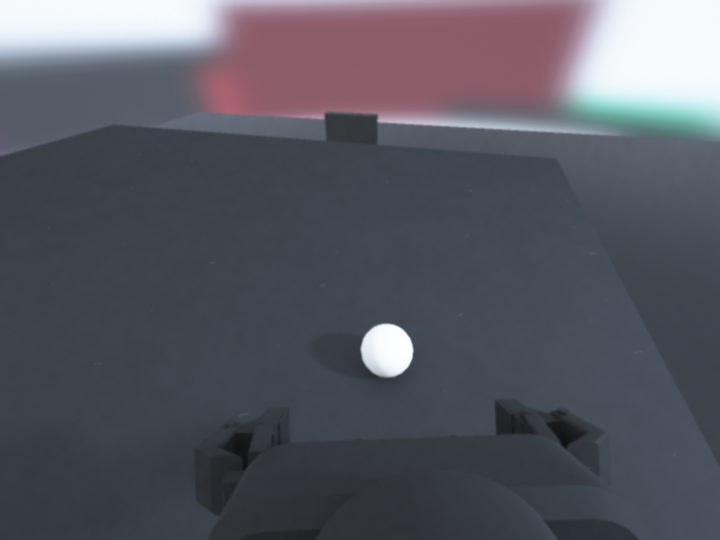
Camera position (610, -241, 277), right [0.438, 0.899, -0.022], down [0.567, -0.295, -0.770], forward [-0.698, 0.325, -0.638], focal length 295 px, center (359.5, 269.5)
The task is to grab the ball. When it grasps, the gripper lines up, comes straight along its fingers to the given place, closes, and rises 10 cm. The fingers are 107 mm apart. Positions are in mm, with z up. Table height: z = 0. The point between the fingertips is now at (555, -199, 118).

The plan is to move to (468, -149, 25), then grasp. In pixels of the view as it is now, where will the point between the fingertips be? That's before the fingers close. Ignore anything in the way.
(386, 357)

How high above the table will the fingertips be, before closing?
25 mm

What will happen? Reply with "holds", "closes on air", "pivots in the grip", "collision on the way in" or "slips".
holds
